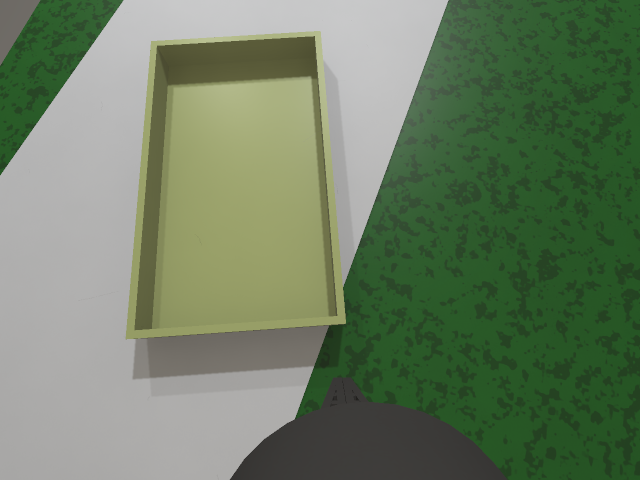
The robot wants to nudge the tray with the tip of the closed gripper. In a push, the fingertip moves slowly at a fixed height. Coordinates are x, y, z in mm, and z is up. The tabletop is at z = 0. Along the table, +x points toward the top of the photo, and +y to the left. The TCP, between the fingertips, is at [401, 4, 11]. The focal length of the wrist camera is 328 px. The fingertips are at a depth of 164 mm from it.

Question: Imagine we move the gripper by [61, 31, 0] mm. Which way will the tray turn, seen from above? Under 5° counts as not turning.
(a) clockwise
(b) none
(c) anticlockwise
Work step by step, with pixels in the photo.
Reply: The push goes from [342, 384] to [283, 265].
In the photo, it goes mostly up.
The center of mass is at [242, 176]. Projected to the push's height, it's at [240, 172].
The push's line passes through the center of mass.
Pushing up, through the center of mass, slides it with almost no turn.
Answer: b
